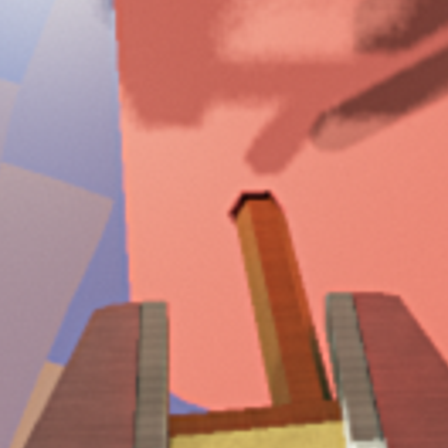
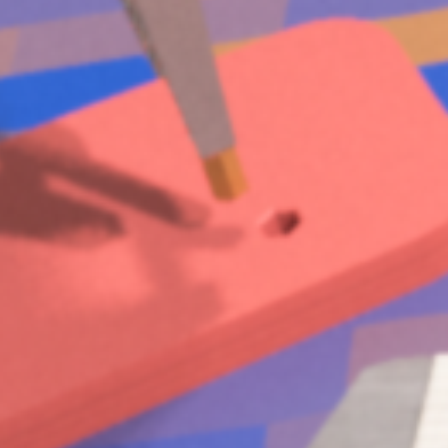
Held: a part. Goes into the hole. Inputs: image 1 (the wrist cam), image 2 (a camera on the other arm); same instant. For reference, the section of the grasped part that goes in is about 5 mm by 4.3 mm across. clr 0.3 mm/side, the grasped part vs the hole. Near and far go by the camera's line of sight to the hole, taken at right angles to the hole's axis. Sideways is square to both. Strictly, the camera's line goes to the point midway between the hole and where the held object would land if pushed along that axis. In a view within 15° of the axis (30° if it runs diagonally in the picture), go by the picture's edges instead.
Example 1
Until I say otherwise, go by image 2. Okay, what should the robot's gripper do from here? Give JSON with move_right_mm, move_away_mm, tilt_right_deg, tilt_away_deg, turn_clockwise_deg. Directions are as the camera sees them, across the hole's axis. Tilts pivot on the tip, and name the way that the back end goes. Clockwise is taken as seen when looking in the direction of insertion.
{"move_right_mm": 4.5, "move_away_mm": 0.5, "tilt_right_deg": 0, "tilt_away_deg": -4, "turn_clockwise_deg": 1}
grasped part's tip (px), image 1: (260, 217)
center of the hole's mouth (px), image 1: (257, 212)
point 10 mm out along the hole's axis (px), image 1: (262, 267)
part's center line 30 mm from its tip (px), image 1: (308, 425)
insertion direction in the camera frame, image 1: [-0.02, -0.44, 0.90]
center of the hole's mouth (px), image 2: (279, 221)
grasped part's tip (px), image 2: (231, 191)
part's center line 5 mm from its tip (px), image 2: (220, 161)
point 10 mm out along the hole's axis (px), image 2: (260, 165)
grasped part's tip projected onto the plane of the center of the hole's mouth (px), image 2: (247, 236)
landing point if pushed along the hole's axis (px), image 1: (255, 175)
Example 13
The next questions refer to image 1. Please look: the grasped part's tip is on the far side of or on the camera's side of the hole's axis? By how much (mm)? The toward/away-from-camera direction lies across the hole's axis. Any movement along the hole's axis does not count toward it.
camera's side, 4.6 mm
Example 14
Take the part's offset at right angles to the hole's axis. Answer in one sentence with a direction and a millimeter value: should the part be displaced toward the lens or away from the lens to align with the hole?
It should be displaced 4.6 mm away from the lens.
